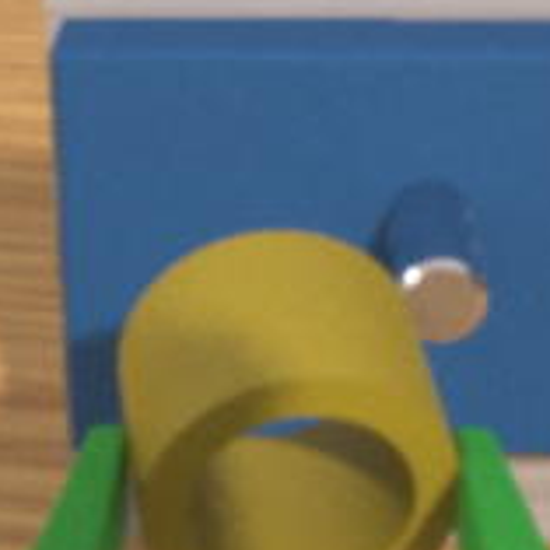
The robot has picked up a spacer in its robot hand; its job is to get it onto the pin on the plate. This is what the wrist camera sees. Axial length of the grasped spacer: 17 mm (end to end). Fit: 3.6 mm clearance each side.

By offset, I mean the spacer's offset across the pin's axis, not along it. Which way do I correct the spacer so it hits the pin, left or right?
right
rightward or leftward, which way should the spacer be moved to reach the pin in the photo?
rightward
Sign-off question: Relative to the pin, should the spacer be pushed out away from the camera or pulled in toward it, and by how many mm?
Out away from the camera, 11 mm
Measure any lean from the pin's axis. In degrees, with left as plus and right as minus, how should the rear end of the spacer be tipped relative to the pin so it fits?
+7°
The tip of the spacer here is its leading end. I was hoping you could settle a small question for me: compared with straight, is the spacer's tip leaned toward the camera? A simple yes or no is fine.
Yes
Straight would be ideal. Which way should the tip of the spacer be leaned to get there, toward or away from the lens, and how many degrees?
Away from the lens, 12°
